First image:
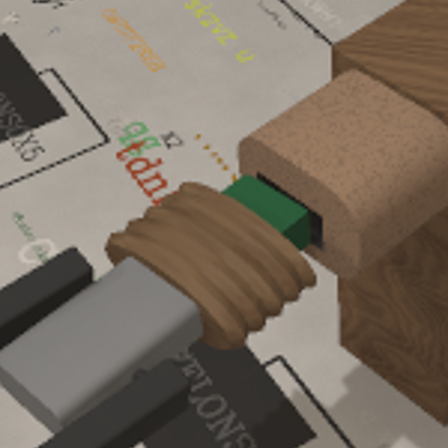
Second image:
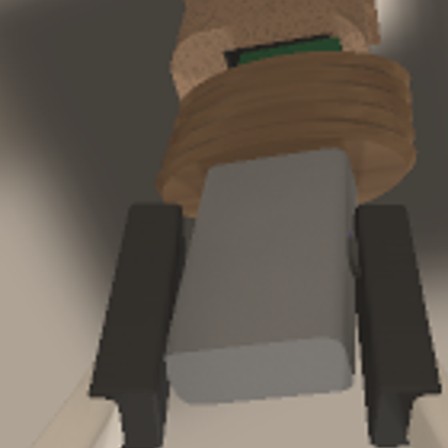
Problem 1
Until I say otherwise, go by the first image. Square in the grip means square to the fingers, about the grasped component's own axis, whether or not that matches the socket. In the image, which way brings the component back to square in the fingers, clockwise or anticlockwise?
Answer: clockwise
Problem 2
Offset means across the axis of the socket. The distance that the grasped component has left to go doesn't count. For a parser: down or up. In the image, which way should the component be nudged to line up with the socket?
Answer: down
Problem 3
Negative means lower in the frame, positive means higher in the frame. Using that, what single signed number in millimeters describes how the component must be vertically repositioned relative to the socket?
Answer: -2.4 mm
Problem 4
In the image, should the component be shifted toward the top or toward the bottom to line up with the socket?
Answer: Toward the bottom
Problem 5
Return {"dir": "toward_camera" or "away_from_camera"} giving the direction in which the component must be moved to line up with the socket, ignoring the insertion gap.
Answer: {"dir": "toward_camera"}
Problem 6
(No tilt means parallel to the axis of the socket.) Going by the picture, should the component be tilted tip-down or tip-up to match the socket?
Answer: tip-down
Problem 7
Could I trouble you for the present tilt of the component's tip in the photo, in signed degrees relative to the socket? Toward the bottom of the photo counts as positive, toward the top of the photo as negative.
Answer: -2°
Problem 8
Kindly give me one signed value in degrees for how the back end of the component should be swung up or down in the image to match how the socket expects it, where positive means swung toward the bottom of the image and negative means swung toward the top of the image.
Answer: -2°
